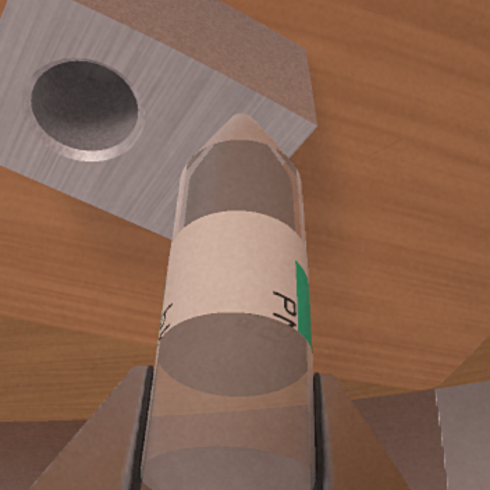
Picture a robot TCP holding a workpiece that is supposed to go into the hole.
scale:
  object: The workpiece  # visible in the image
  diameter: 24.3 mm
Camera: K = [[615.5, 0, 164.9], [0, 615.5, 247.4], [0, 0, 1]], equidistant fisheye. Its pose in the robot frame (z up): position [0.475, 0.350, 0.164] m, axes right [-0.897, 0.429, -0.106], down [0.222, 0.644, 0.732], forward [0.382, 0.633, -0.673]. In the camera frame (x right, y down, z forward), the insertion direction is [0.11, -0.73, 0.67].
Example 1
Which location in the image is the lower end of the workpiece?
(241, 124)
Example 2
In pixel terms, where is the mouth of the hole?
(82, 112)
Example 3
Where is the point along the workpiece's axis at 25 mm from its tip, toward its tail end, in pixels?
(240, 199)
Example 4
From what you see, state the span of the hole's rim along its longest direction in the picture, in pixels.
110
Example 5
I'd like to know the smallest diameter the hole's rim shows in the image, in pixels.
88
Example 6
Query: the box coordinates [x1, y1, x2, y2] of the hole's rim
[28, 65, 137, 155]
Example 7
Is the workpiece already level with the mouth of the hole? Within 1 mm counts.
no
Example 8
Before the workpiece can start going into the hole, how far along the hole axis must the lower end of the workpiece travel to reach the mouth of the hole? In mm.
10.9 mm
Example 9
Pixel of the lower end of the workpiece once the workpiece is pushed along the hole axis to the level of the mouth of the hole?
(242, 97)
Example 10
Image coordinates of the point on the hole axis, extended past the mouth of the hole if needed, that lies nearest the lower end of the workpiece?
(72, 138)
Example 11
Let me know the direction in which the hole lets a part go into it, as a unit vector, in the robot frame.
[0.00, 0.00, -1.00]
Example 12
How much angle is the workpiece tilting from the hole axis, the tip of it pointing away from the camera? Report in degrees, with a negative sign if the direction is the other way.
0
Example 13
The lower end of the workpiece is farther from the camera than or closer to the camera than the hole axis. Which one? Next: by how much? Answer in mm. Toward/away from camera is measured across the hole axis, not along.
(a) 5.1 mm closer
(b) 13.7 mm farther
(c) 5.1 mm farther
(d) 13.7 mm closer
d
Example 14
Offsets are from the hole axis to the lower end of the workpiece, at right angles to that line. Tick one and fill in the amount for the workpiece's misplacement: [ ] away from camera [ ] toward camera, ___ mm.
Toward camera, 13.7 mm
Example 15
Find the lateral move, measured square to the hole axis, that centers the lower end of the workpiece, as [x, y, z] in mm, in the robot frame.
[38.7, -10.6, 0.0]
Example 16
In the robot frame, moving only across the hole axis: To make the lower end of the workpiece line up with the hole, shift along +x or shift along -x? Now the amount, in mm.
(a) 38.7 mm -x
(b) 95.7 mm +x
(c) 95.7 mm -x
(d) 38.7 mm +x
d
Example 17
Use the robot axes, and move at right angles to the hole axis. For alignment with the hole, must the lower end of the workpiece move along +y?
no
